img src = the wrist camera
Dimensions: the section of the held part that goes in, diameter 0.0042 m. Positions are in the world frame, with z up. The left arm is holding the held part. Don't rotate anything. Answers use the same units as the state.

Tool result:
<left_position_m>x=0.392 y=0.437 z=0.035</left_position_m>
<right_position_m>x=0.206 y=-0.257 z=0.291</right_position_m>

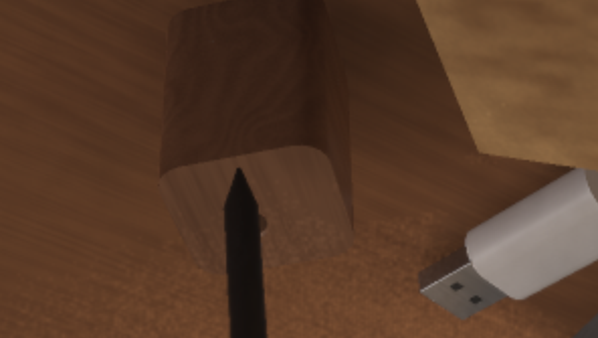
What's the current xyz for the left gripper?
x=0.392 y=0.437 z=0.035
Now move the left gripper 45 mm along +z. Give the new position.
x=0.392 y=0.437 z=0.080
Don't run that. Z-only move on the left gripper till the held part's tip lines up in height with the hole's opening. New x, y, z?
x=0.392 y=0.437 z=0.031
